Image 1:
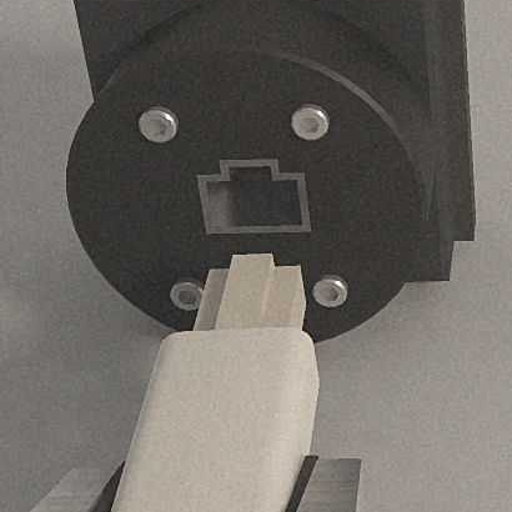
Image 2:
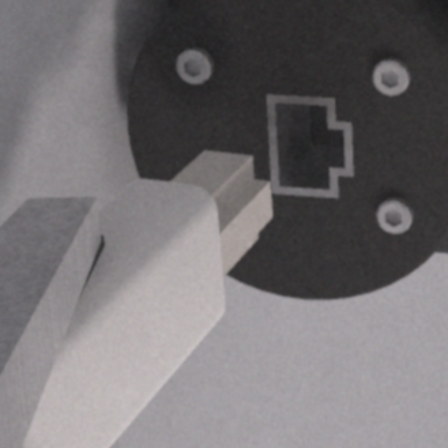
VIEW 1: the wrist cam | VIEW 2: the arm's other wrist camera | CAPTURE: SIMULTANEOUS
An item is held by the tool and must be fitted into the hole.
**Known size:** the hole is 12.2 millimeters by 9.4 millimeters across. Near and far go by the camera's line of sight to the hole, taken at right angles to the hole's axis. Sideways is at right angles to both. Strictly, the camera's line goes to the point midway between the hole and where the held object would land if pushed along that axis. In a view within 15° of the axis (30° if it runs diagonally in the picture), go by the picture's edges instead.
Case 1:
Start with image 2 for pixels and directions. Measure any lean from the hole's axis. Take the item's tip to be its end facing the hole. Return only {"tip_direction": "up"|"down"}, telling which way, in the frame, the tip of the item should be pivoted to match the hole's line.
{"tip_direction": "down"}

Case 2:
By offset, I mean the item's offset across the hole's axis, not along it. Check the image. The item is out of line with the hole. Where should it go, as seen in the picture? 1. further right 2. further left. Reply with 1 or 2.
1

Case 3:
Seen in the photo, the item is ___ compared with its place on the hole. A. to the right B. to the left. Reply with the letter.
B

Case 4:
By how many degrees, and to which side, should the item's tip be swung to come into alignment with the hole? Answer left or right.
6 degrees, left

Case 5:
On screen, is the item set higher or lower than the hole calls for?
lower

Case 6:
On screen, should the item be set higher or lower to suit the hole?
higher

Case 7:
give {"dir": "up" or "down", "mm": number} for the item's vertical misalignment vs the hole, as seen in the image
{"dir": "down", "mm": 2.0}
